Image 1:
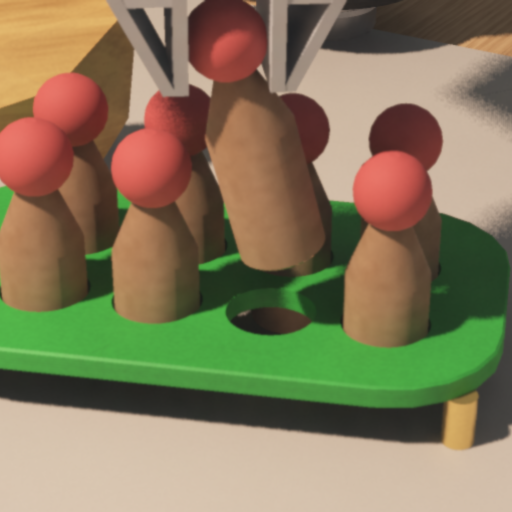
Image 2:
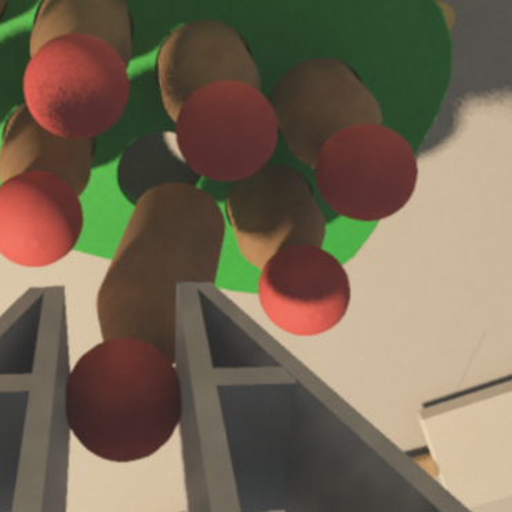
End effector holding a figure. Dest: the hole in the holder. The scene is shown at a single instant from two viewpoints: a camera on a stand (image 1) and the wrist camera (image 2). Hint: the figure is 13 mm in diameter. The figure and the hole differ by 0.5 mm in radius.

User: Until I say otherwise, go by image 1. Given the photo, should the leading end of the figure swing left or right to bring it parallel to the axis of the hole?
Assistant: Left
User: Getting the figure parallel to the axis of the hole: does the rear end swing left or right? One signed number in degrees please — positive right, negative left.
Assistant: 14
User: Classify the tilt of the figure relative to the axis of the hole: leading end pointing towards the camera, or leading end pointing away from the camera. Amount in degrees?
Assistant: Away, 2 degrees
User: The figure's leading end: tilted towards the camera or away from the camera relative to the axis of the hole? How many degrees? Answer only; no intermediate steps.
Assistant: Away, 2 degrees
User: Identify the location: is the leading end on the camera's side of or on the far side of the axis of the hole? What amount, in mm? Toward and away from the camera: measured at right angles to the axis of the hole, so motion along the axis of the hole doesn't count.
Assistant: Camera's side, 1.3 mm
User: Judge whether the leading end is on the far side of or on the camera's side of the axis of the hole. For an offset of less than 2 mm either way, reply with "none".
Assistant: none
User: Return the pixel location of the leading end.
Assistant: (283, 247)
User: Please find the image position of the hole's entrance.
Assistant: (270, 311)
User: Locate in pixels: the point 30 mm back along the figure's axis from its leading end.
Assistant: (233, 67)
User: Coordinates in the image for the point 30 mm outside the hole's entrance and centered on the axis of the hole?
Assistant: (271, 133)
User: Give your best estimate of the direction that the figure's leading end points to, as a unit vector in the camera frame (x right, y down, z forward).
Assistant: [0.18, 0.82, 0.54]
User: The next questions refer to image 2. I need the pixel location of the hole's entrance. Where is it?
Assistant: (162, 173)
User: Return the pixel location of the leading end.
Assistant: (179, 222)
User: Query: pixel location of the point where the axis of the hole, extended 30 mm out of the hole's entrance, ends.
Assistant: (178, 290)
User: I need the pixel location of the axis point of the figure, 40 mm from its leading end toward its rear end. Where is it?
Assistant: (109, 442)
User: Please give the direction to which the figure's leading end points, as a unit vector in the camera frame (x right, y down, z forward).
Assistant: [0.22, -0.44, 0.87]
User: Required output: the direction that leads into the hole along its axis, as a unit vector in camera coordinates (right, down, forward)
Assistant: [-0.03, -0.44, 0.90]
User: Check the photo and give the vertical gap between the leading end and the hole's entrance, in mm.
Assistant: 11.9 mm
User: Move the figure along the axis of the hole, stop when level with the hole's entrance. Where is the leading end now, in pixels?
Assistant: (172, 182)
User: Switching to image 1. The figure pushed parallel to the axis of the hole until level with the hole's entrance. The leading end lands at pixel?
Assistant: (282, 315)
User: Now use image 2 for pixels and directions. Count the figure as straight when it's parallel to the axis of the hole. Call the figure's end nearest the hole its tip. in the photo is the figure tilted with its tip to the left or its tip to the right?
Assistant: right
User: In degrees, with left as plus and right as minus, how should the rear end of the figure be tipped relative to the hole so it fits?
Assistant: -14°
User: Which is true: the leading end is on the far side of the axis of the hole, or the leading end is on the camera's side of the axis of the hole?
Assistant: Far side
